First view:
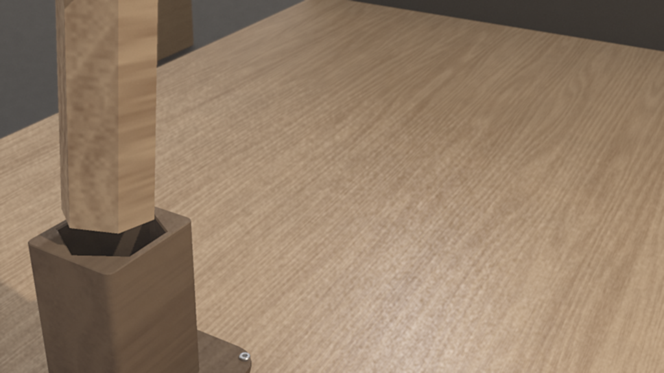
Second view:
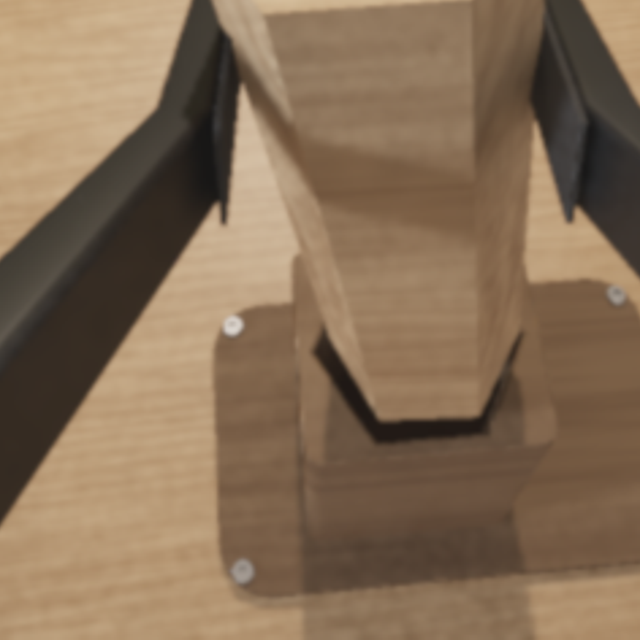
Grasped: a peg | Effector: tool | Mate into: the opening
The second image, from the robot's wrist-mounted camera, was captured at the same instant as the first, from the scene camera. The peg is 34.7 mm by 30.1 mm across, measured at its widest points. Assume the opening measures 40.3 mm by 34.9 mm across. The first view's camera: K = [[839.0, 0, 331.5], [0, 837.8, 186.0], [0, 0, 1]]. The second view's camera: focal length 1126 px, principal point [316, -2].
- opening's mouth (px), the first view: [111, 230]
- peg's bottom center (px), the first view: [107, 214]
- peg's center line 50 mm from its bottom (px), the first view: [106, 81]
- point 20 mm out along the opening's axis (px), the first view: [106, 182]
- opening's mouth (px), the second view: [418, 342]
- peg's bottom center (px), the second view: [424, 334]
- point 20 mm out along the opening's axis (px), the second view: [427, 305]
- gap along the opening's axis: 7 mm
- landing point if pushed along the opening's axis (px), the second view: [421, 346]
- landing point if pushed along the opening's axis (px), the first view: [109, 230]
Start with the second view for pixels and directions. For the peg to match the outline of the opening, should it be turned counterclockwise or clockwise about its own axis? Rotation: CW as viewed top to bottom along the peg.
counterclockwise
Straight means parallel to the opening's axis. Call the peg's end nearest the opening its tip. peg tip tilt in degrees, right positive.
7
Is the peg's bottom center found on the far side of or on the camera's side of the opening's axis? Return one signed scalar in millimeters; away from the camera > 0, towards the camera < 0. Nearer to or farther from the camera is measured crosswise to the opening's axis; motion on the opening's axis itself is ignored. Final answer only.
-1
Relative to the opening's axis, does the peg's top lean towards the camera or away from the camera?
towards
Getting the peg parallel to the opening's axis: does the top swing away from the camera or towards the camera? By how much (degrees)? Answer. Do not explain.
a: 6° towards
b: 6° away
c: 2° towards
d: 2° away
d
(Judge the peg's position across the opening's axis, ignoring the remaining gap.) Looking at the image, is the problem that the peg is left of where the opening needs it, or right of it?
It's right of it.
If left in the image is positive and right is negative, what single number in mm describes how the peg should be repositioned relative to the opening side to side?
+1 mm
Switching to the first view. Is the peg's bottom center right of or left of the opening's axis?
left
